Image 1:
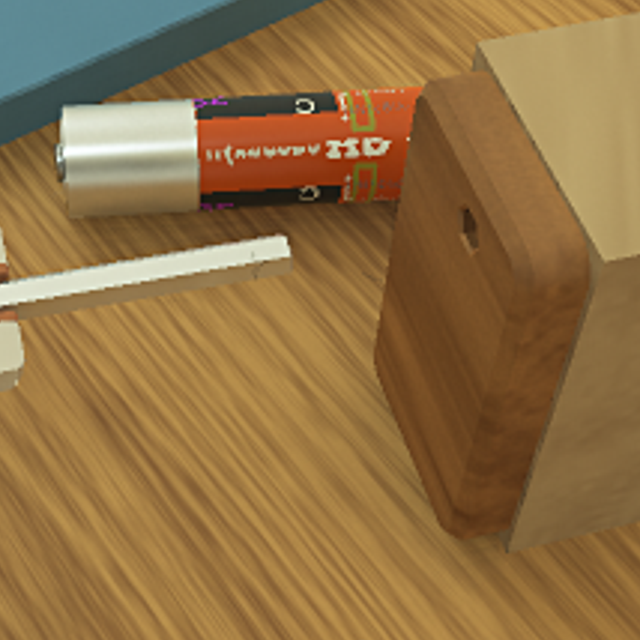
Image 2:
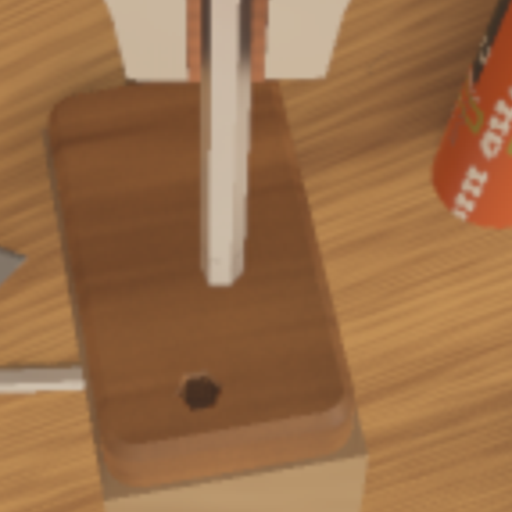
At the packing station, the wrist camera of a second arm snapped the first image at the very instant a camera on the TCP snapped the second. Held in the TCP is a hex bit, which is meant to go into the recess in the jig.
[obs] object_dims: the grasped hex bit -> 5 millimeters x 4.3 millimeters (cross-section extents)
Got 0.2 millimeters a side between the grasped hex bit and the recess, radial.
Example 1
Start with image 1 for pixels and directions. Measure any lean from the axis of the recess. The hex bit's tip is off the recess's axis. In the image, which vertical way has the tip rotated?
Down
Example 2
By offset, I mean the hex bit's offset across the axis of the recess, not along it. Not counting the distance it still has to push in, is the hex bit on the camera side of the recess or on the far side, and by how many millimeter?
On the far side, 4.3 mm.
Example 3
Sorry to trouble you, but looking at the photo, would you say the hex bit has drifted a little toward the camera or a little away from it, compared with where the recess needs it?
away
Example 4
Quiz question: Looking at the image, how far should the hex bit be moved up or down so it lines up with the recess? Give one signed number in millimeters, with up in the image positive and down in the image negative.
-1.4 mm
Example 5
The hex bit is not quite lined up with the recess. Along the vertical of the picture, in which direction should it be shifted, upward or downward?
Downward
